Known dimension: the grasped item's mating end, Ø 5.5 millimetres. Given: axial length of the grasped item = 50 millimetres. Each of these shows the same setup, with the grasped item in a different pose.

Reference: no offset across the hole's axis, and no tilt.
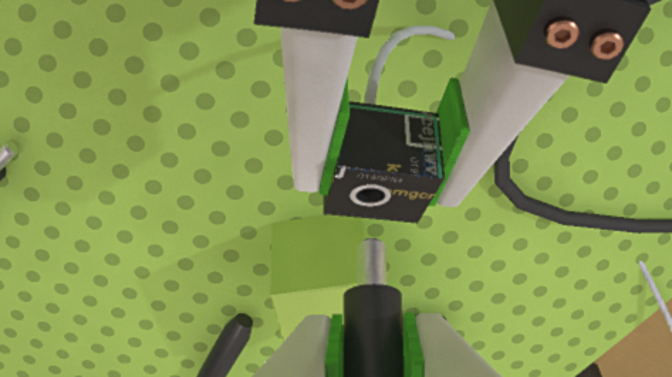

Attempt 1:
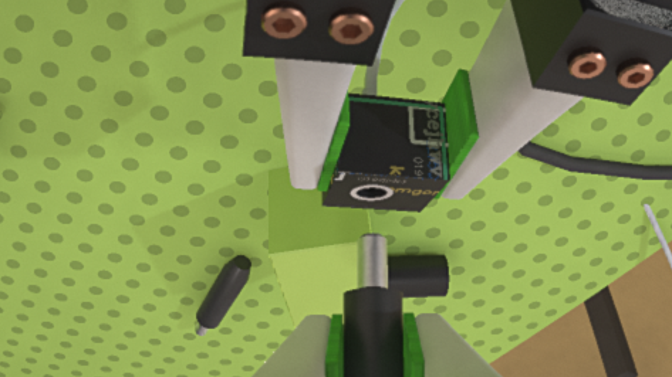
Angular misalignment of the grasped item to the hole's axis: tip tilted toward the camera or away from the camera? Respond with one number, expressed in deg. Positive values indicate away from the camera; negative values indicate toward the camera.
0
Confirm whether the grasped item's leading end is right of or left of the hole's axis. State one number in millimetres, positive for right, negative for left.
-0.1
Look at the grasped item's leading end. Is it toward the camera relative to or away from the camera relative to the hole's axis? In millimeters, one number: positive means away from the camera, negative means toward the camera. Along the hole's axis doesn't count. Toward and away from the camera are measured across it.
-0.1
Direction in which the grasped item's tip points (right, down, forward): [0.00, -0.98, 0.19]
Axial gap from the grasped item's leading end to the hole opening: 8.6 mm

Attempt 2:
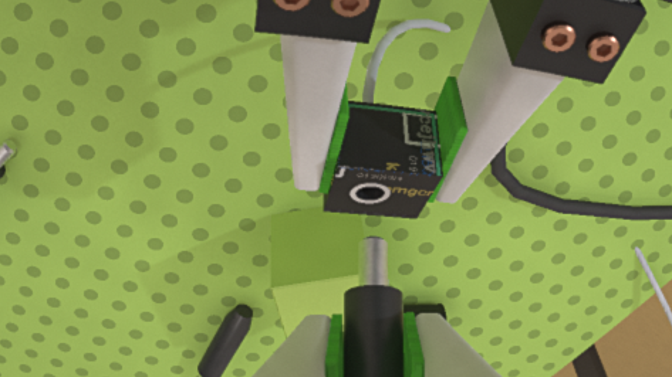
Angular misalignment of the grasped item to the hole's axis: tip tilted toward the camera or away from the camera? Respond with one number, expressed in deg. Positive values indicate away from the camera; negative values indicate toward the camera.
-1
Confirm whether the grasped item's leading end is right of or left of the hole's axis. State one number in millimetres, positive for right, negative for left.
+0.2
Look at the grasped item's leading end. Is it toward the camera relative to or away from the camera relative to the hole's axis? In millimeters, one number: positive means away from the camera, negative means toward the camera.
-3.0
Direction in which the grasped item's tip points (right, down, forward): [0.02, -0.95, 0.32]
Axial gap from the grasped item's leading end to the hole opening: 12.0 mm

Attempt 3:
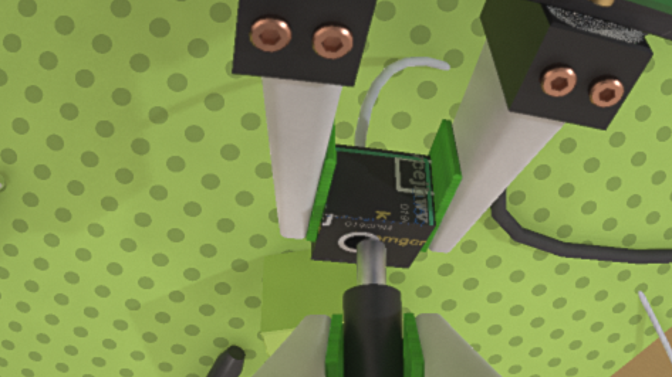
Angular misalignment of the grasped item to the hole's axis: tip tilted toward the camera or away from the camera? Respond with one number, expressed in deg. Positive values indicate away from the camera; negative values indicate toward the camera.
-1
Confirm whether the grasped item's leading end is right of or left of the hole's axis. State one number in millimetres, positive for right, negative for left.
+2.2
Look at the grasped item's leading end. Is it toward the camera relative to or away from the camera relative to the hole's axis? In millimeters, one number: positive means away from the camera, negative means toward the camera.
0.0
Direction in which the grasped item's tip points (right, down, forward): [0.00, -0.93, 0.38]
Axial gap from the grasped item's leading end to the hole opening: 0.2 mm

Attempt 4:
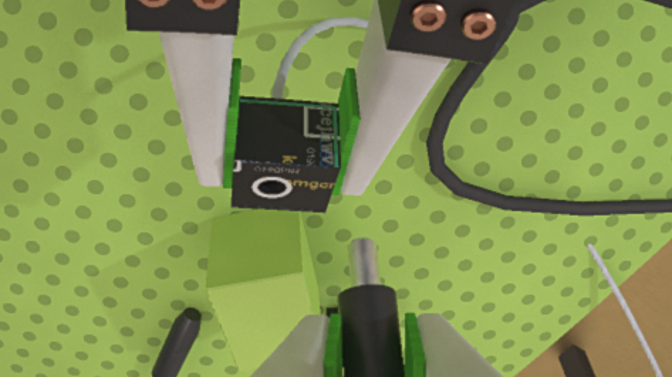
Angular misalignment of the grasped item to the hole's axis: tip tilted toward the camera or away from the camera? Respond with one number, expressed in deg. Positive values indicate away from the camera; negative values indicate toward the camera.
-1
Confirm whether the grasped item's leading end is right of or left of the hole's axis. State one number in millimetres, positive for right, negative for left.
+17.4
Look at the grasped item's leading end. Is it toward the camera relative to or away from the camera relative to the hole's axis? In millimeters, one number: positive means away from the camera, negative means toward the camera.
-2.5
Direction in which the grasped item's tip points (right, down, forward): [-0.07, -0.94, 0.34]
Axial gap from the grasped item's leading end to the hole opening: 13.9 mm

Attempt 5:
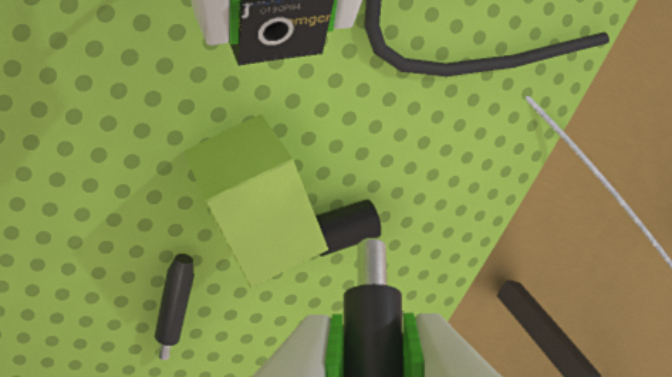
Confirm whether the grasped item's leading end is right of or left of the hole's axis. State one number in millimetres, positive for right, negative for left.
+0.3
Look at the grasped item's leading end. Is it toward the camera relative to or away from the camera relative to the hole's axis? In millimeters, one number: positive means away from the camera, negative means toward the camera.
+9.1
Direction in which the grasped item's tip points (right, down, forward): [0.01, -0.93, 0.37]
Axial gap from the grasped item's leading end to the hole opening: 52.3 mm

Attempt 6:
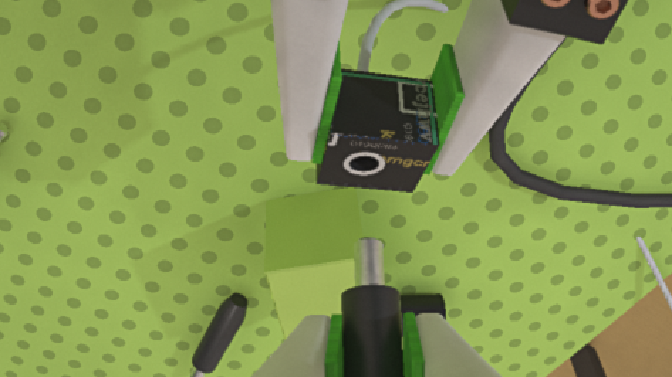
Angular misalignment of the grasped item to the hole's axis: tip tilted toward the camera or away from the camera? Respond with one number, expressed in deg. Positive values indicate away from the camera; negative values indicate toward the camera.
-1
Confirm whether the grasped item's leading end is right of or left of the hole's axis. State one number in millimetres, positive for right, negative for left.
+0.2
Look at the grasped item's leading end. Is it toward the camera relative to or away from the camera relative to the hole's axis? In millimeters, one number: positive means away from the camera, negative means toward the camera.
+3.8
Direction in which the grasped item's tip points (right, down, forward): [-0.02, -0.94, 0.33]
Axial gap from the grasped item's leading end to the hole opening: 15.0 mm

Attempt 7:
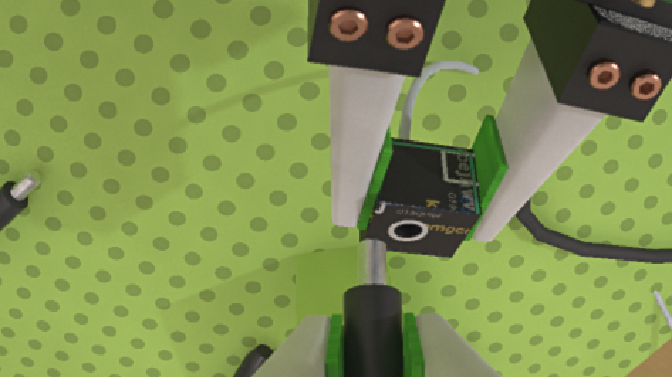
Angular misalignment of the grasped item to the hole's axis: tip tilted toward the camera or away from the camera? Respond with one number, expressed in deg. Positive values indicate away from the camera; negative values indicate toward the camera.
-2
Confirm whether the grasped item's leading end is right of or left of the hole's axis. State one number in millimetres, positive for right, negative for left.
-7.2
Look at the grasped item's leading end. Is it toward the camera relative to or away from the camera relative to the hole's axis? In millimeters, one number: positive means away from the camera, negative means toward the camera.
-5.0
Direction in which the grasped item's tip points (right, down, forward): [0.01, -0.93, 0.37]
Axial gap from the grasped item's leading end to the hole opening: 5.3 mm
